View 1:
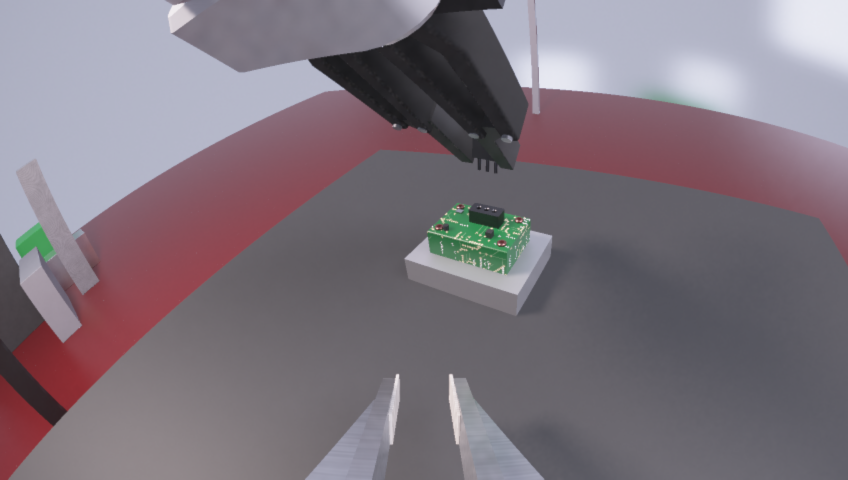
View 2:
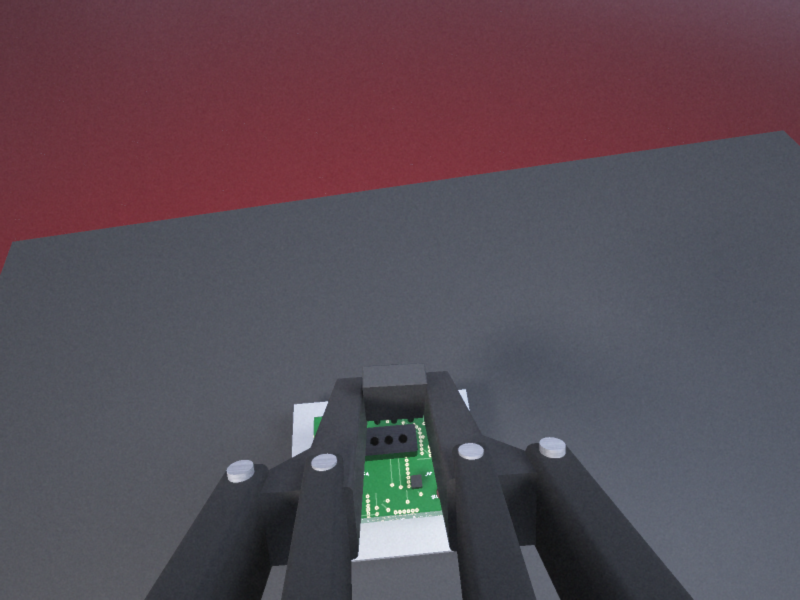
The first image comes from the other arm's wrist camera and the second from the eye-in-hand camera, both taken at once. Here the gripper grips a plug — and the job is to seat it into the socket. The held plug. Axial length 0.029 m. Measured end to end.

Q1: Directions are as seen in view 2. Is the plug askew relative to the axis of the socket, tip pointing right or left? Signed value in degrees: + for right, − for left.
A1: -1

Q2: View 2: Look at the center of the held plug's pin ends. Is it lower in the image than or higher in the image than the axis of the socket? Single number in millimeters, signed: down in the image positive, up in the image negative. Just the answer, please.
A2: 1.0

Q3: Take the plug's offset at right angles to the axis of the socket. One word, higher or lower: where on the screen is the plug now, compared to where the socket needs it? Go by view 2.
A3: lower

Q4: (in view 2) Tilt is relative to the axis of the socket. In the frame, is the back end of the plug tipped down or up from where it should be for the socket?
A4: up

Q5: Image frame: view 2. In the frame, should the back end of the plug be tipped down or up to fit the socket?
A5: down
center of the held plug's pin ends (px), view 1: (487, 171)
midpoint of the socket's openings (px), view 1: (486, 209)
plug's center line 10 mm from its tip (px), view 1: (487, 154)
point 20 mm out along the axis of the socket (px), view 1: (485, 179)
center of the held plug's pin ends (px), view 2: (394, 420)
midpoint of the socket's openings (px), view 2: (388, 439)
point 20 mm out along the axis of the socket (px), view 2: (386, 422)
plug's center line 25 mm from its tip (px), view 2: (394, 381)
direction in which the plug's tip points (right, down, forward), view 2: [-0.01, 0.63, 0.78]
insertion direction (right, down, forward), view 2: [0.01, 0.53, 0.85]
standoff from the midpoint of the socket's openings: 25.8 mm
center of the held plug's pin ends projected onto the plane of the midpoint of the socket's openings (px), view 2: (395, 442)
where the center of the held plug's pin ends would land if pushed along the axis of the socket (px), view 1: (489, 211)

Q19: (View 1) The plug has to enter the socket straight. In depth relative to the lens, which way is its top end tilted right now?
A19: Away from the lens
